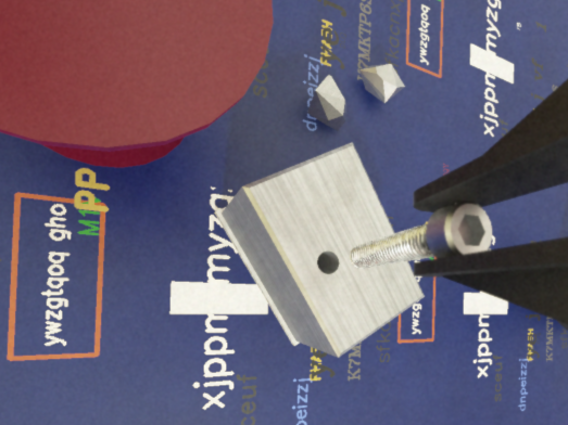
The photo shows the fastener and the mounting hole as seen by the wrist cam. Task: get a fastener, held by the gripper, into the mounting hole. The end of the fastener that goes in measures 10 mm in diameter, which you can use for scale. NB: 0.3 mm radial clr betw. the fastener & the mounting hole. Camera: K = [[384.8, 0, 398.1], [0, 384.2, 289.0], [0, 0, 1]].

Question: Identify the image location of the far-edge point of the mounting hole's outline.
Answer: [339, 260]
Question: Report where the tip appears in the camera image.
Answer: [360, 256]
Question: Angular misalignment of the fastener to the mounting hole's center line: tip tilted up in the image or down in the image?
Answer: Down
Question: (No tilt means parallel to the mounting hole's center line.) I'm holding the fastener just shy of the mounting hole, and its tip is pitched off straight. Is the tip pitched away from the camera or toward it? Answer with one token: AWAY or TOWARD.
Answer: AWAY
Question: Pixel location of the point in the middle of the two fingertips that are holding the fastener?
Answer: [429, 238]
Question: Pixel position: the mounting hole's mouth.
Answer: [328, 262]
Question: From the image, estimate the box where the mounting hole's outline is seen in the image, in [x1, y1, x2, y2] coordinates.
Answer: [317, 251, 339, 274]
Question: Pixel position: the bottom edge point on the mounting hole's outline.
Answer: [330, 274]
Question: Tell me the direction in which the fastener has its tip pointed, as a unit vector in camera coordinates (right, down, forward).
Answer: [-0.49, 0.02, 0.87]
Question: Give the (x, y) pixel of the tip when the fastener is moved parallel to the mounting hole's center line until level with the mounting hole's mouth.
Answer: [337, 260]
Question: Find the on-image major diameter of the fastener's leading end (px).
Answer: 24 px
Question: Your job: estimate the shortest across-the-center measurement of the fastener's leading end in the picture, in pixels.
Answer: 21 px
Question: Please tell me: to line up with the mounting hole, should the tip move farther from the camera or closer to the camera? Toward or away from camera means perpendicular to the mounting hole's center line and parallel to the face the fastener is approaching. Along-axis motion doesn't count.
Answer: Closer
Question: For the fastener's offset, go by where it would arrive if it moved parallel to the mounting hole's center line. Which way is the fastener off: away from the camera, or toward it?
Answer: away
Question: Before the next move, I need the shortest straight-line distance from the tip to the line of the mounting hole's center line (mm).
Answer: 5 mm
